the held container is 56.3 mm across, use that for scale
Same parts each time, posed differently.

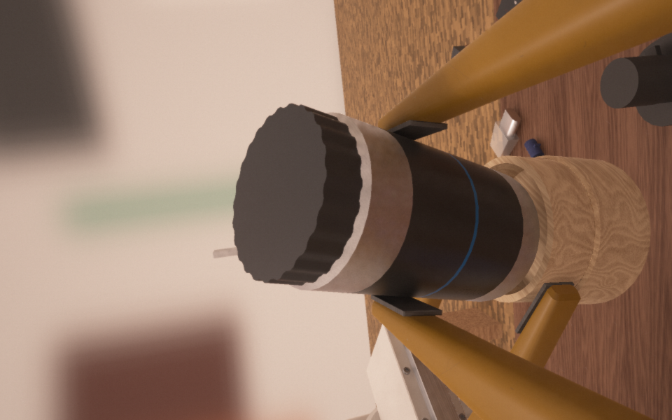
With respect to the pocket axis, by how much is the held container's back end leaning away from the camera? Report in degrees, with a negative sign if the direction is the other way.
-21
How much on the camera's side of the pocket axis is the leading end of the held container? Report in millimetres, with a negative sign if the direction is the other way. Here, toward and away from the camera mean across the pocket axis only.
1.5
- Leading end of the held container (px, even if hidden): x=479, y=235
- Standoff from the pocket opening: 11.5 mm

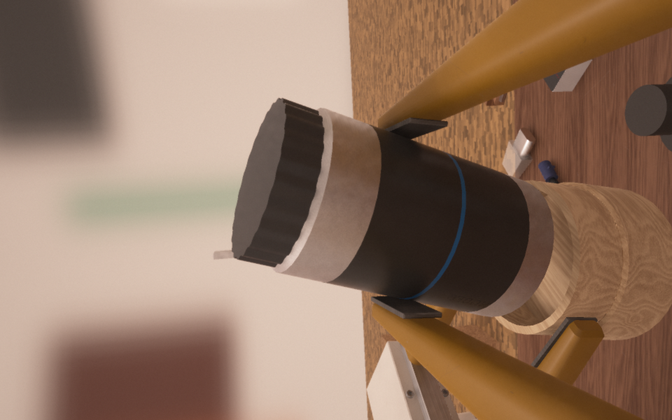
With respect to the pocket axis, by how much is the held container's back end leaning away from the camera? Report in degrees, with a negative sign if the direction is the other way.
-6
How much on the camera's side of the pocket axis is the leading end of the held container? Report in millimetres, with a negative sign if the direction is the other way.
4.8
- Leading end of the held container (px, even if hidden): x=499, y=247
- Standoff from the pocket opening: 13.9 mm

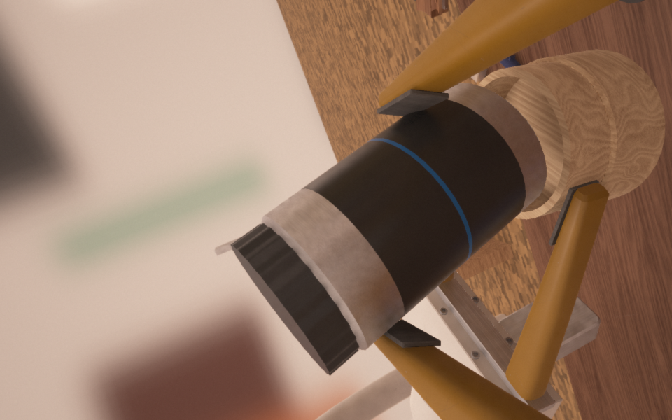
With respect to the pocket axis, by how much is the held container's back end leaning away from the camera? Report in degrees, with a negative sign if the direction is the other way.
-2
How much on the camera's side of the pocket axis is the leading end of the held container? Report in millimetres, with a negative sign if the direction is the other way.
8.2
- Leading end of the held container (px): x=485, y=145
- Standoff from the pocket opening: 17.5 mm

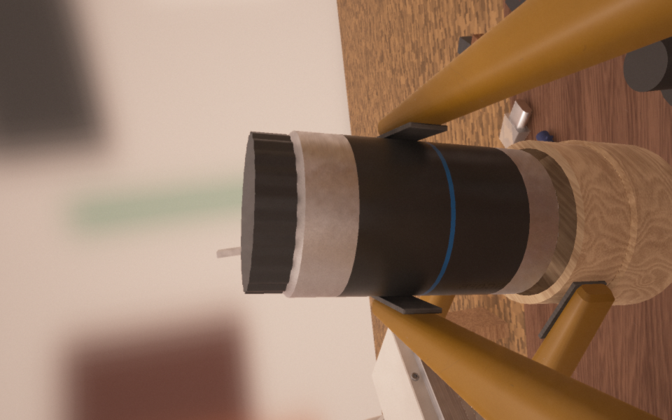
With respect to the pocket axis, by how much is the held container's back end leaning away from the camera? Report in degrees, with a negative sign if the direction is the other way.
0
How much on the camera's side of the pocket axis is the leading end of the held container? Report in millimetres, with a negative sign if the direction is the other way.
-0.1
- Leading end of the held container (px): x=510, y=221
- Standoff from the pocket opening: 4.5 mm

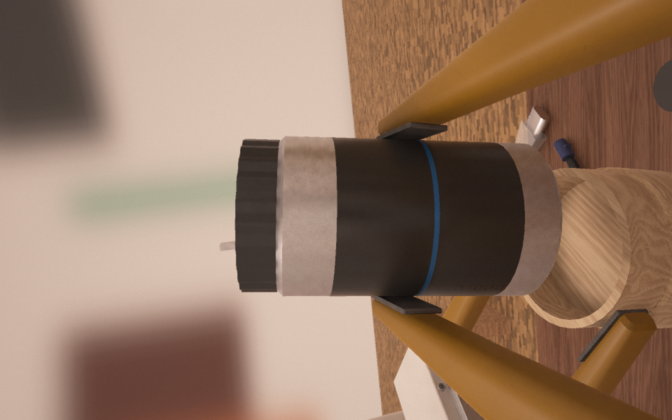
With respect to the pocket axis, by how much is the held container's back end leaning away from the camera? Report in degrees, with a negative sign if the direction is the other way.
10
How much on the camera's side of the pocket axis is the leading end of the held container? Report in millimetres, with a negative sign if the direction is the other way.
8.1
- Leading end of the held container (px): x=520, y=219
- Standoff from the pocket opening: 25.1 mm

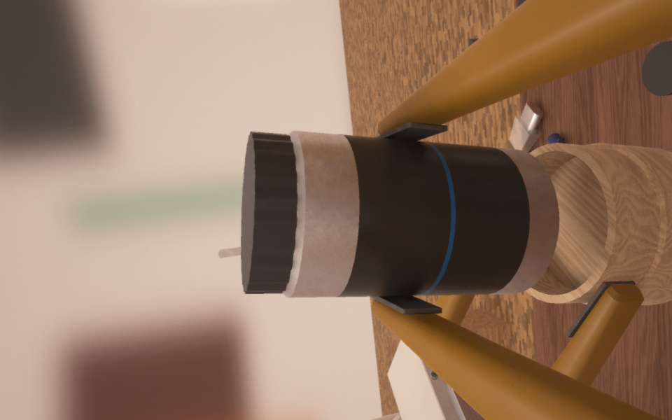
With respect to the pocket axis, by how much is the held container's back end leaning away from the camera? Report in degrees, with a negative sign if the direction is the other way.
0
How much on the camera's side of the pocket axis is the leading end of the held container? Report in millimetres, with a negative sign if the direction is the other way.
0.0
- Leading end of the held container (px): x=510, y=221
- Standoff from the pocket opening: 17.6 mm

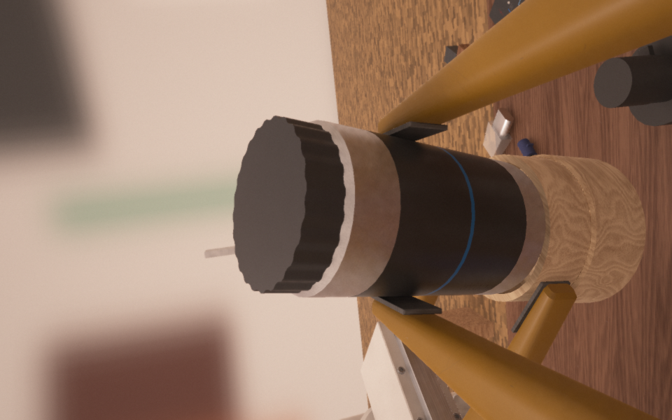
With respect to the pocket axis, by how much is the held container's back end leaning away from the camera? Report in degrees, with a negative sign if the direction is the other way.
-15
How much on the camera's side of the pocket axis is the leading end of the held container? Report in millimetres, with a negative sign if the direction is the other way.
5.2
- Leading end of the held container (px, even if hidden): x=486, y=227
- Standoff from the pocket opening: 8.4 mm

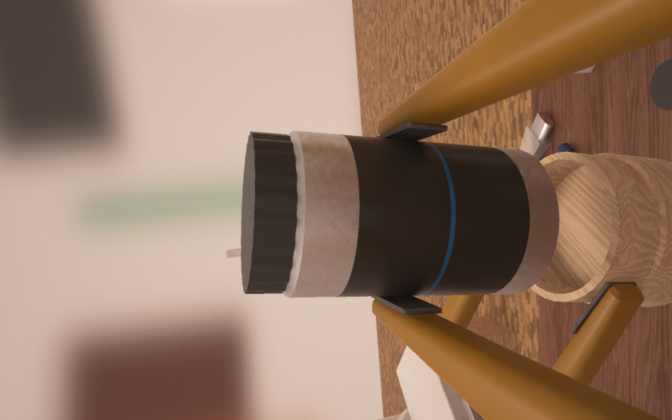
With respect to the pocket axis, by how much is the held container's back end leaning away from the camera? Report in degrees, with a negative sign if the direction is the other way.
-1
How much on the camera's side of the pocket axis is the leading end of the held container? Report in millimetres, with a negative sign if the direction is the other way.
9.8
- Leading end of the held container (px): x=510, y=221
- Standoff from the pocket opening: 29.8 mm
